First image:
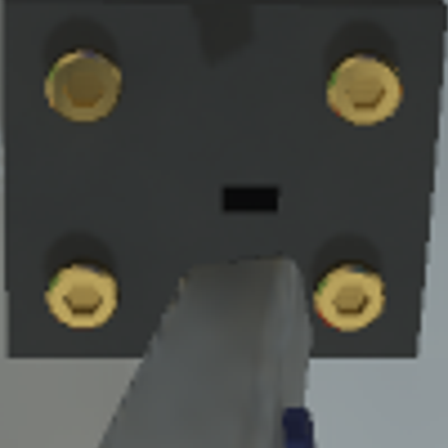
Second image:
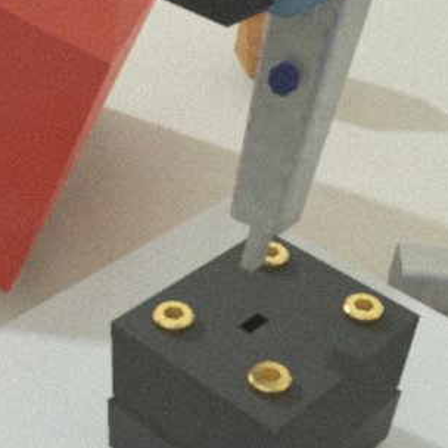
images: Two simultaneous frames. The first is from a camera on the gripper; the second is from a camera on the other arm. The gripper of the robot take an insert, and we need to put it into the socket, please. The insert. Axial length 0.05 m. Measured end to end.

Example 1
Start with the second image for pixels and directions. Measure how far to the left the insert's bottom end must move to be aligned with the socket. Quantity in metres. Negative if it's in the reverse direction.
-0.001
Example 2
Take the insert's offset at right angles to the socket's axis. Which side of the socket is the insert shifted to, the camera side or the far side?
The far side, 1 mm.
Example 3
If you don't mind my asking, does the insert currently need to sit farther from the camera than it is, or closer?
closer
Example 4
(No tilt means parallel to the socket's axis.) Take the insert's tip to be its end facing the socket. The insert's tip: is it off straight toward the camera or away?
Toward, by 9°.
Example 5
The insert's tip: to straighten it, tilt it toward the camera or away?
Away, by 9°.
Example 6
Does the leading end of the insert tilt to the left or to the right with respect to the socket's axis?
left
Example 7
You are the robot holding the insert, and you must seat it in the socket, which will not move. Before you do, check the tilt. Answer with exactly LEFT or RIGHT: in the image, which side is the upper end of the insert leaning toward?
RIGHT
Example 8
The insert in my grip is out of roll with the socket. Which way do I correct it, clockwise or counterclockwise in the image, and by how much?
Clockwise, by 13°.
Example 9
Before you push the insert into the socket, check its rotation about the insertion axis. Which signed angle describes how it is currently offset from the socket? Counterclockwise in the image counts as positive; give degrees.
+13°
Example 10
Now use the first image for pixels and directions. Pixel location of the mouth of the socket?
[250, 199]
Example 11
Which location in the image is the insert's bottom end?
[258, 267]
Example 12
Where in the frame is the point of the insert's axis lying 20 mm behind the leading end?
[213, 424]
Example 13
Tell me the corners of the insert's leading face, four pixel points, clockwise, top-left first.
[229, 258], [283, 252], [287, 276], [234, 282]
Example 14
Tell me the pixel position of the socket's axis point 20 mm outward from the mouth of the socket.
[277, 336]
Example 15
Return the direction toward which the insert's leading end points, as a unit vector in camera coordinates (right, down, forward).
[0.20, -0.33, 0.92]
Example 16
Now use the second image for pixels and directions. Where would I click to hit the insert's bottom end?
[252, 264]
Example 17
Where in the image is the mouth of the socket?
[253, 323]
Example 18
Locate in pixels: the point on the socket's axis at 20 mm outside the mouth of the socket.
[273, 177]
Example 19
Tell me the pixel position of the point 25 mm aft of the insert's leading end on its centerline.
[310, 41]
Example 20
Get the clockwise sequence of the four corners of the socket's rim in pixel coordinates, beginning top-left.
[237, 326], [257, 312], [270, 320], [249, 334]
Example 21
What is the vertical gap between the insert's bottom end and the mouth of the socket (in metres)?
0.008 m
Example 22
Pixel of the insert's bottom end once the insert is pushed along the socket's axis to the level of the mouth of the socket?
[246, 318]
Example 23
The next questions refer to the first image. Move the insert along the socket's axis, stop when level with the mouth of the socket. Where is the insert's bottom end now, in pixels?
[249, 216]
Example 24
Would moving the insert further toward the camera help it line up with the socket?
Yes
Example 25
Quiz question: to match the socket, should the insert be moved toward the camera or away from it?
Toward it
